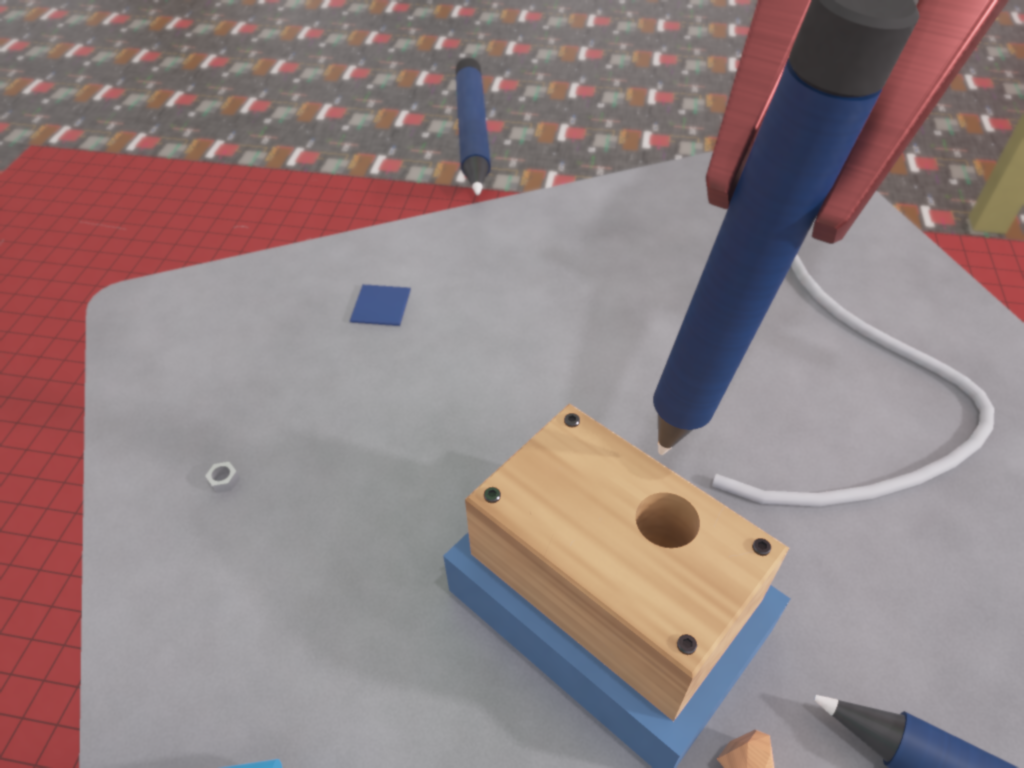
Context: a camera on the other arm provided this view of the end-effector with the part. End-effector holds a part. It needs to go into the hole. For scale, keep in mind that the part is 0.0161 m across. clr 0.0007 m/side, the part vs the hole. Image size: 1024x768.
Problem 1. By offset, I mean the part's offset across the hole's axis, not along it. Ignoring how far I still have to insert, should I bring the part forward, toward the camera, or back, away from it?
I should bring it forward.
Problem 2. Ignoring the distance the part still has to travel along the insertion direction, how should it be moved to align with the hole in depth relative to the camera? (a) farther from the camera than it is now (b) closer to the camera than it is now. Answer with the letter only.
b
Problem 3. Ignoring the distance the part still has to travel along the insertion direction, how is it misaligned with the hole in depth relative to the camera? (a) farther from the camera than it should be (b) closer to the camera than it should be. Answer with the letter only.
a
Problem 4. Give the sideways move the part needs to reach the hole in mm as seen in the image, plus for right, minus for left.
+6 mm
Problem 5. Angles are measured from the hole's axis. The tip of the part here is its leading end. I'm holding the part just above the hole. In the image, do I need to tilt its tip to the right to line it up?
Yes
